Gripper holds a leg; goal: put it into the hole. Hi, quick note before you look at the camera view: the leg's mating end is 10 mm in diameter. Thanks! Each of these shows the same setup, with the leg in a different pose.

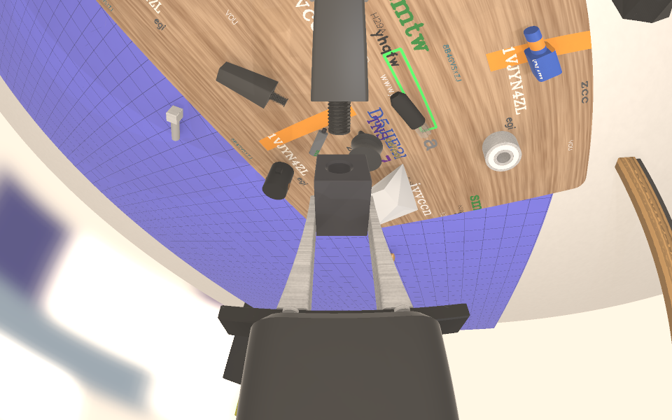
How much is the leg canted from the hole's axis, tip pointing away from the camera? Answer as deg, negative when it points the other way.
0
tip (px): (339,131)
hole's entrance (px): (339,166)
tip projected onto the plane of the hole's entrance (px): (338,166)
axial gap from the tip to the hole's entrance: 17.4 mm

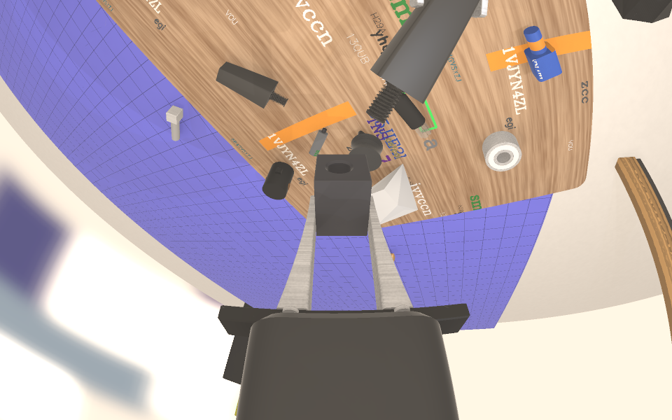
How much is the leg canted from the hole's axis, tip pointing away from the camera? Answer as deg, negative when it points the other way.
-6
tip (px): (375,117)
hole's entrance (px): (339,166)
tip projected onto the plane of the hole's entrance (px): (371,165)
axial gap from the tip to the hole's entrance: 23.8 mm

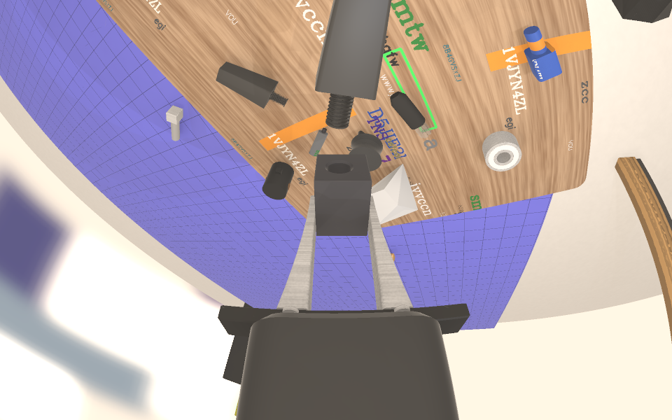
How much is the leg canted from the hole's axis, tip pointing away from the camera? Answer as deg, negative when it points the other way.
5
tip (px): (336,124)
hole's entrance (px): (339,166)
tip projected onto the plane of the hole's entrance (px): (336,171)
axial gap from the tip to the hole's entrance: 22.4 mm

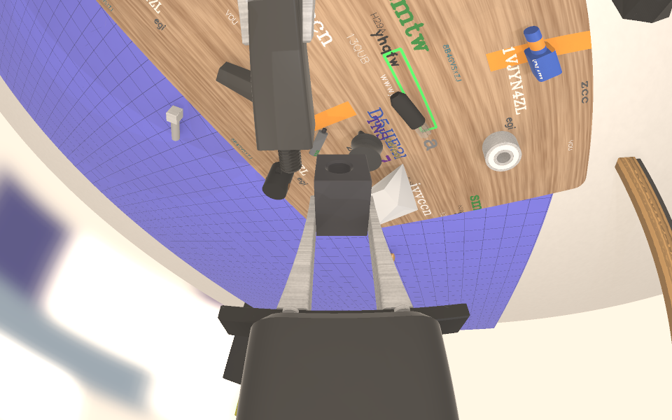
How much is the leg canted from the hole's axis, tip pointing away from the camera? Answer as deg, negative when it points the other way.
9
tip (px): (291,166)
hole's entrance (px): (339,166)
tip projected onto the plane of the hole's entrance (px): (291,170)
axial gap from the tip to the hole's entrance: 2.0 mm

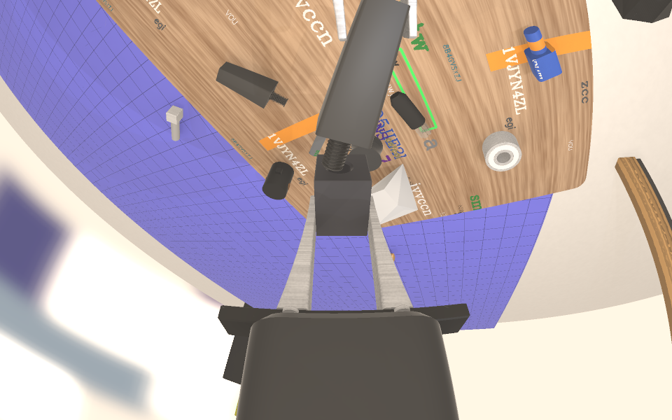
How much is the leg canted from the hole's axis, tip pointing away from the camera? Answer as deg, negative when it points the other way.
0
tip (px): (332,165)
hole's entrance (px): (339,166)
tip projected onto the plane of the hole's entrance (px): (332,173)
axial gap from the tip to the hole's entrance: 3.7 mm

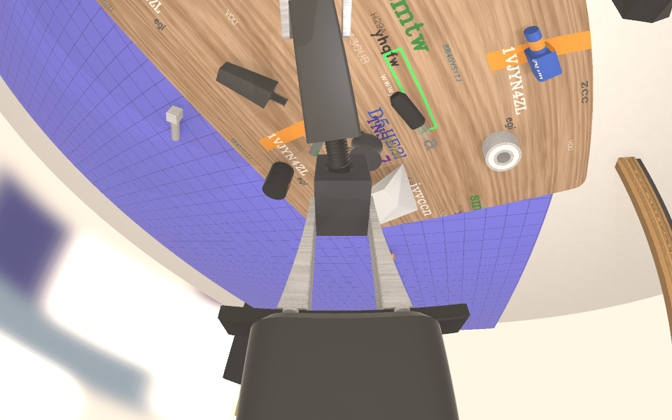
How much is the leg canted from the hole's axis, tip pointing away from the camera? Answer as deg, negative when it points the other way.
0
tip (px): (339,163)
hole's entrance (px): (339,166)
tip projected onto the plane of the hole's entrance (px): (339,168)
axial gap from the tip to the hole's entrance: 2.2 mm

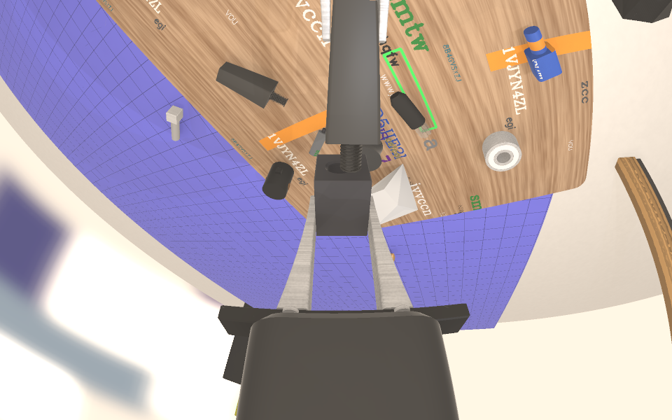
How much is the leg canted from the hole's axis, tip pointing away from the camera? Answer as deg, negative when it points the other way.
0
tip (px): (350,168)
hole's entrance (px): (339,166)
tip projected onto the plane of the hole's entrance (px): (350,168)
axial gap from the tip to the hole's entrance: 0.2 mm

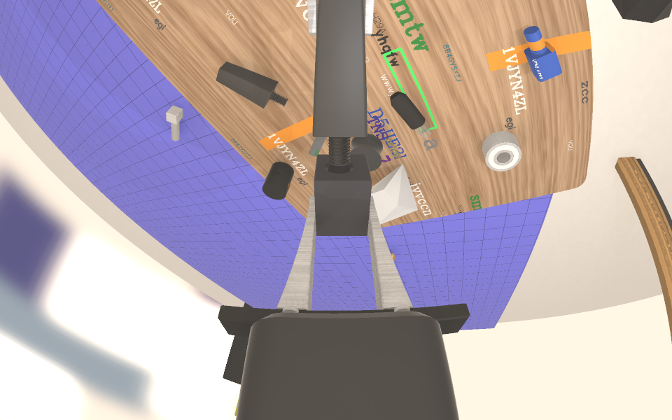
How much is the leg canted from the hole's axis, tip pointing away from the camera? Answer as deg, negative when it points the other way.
0
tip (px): (339,161)
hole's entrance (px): (339,166)
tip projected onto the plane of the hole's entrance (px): (339,166)
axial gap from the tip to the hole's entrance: 2.6 mm
